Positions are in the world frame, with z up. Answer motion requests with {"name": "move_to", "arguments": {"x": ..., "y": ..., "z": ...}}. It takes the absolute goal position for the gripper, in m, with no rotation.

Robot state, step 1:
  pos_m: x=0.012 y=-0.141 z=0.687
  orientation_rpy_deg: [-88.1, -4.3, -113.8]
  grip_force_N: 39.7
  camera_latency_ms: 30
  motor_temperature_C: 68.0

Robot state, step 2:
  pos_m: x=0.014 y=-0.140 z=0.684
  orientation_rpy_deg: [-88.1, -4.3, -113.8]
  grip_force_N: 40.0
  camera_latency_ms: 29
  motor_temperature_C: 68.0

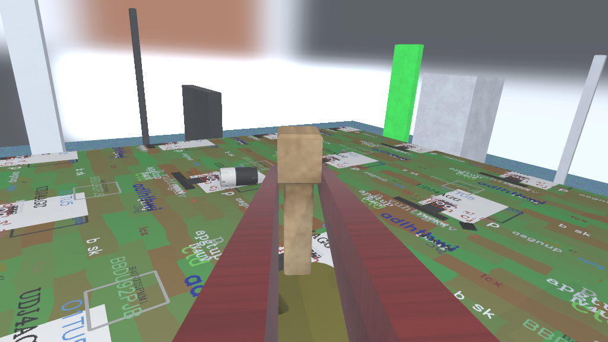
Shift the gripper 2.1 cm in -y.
{"name": "move_to", "arguments": {"x": 0.014, "y": -0.161, "z": 0.684}}
